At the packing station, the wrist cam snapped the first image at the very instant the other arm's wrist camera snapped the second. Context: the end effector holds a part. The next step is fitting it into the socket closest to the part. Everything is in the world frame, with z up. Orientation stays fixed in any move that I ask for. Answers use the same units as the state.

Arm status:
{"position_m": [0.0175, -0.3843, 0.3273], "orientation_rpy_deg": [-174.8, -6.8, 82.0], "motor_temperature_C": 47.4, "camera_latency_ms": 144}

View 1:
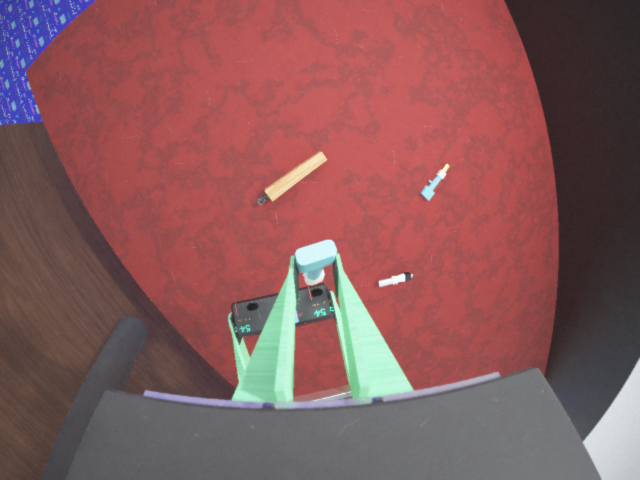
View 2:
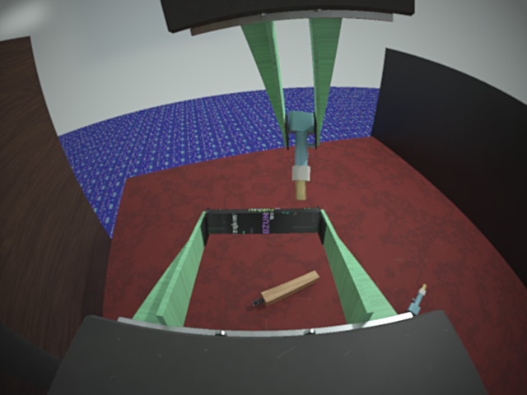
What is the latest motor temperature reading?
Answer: 47.4 C
